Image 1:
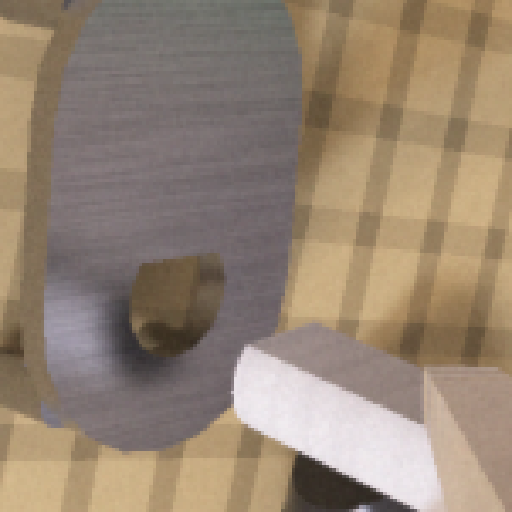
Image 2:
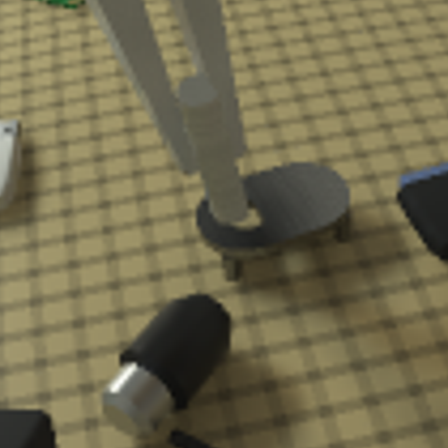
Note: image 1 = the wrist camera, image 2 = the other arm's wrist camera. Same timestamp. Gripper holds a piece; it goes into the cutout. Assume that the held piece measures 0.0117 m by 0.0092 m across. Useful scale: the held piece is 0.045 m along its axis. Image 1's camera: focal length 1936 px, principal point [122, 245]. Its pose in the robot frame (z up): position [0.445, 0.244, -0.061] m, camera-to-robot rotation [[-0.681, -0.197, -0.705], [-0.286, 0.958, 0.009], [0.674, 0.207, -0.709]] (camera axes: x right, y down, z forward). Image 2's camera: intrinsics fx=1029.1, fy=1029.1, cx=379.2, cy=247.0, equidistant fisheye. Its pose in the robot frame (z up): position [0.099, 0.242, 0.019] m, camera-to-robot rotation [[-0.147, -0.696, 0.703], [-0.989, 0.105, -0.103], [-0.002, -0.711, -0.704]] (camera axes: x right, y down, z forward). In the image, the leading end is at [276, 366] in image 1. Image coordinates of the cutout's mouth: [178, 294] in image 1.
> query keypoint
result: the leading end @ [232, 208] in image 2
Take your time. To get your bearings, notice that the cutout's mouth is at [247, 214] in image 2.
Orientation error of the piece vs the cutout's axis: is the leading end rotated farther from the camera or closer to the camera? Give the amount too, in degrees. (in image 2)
Farther, 6°
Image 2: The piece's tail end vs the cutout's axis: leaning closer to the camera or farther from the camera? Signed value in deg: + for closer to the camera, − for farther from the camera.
+6
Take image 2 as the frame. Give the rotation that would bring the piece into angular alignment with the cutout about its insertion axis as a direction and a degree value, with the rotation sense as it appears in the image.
clockwise 4 deg
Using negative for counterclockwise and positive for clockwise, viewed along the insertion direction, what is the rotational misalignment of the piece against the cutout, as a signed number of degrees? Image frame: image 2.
-4°
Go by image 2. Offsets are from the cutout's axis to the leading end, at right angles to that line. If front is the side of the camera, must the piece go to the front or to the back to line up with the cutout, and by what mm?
To the back, 6.0 mm.
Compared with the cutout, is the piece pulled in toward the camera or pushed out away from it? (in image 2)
Pulled in
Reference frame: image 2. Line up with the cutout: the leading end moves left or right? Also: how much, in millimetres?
Right, 3.9 mm
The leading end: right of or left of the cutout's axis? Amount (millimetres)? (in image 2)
Left, 3.9 mm
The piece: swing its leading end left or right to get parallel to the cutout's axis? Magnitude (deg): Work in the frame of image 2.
Left, 6°
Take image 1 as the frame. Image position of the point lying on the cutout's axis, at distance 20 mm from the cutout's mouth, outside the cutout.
[346, 348]
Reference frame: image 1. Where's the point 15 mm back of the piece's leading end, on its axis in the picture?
[412, 429]
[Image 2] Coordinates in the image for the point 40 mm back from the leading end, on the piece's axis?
[203, 104]
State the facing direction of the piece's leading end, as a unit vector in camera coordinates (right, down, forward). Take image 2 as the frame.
[0.08, 0.62, 0.78]
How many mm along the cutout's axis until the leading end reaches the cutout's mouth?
8.3 mm
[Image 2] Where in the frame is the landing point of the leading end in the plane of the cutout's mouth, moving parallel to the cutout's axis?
[235, 230]
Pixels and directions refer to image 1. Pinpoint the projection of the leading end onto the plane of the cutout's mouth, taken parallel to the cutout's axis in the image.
[210, 344]
